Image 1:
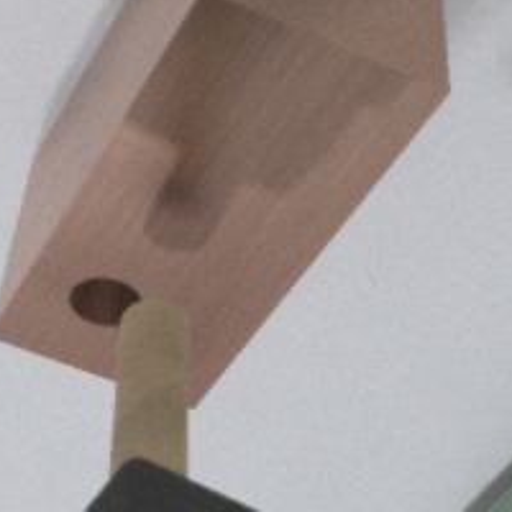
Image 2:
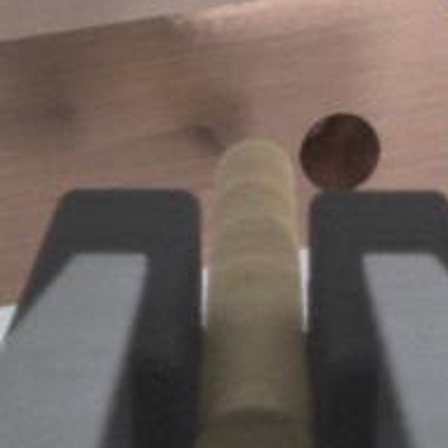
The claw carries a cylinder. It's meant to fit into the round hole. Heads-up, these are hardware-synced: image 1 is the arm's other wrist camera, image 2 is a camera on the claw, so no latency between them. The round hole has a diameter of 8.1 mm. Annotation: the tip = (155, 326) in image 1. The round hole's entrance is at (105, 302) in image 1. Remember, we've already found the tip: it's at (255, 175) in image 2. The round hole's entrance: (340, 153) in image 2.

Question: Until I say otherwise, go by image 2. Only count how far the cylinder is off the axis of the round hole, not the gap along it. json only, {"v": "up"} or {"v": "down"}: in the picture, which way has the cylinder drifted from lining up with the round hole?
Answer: {"v": "up"}
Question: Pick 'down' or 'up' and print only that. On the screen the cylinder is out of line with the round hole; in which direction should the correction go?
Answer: down
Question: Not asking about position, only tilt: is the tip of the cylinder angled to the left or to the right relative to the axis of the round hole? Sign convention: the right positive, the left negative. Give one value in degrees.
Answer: 12
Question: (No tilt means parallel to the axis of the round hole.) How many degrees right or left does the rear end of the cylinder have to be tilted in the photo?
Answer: 12° right.
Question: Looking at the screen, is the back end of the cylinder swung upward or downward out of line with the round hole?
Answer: downward
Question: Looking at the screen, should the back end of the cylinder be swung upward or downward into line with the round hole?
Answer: upward
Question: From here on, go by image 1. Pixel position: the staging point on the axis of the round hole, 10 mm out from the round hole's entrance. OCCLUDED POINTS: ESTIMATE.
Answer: (91, 382)
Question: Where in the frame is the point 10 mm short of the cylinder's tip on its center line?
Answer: (151, 401)
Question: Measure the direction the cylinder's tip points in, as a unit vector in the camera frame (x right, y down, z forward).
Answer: [0.00, -0.42, 0.91]
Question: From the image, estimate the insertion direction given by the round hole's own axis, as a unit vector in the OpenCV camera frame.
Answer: [0.08, -0.58, 0.81]
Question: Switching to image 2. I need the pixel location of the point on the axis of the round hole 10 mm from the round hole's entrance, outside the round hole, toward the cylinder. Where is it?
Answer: (370, 186)
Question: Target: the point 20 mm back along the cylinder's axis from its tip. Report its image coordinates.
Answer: (254, 269)
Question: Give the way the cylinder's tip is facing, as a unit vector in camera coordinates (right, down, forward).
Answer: [-0.02, -0.30, 0.95]
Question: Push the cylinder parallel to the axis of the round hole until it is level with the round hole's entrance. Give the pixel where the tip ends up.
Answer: (236, 146)
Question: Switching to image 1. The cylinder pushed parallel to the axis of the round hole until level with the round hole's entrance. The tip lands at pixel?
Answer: (164, 256)
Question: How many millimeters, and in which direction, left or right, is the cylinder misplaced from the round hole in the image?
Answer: 5.4 mm, right
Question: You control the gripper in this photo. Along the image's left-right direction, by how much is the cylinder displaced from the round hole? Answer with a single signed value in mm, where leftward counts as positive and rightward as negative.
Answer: -5.4 mm
